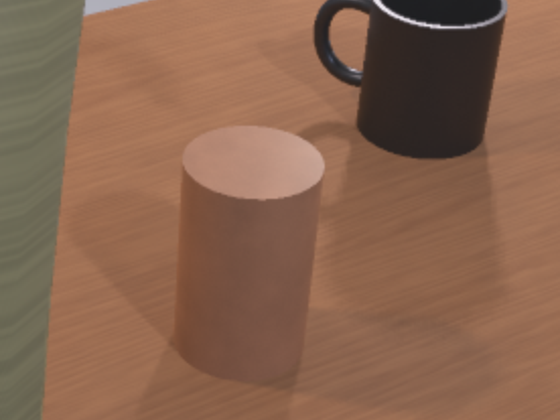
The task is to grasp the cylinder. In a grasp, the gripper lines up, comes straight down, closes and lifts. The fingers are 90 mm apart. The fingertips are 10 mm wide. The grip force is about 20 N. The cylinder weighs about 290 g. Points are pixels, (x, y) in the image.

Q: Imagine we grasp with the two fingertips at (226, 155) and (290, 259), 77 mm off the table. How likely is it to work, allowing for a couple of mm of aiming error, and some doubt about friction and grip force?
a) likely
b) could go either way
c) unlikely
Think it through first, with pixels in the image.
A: Way in: clear.
The fingers overlap it by 24 mm from their tips.
Width at the pads: 63 mm
Once gripped, the pads press on it head-on.
Weight: about 290 g
Center of mass: (245, 254), 4 mm horizontally from the middle of where it's gripped
The pads can hold that.
Answer: a
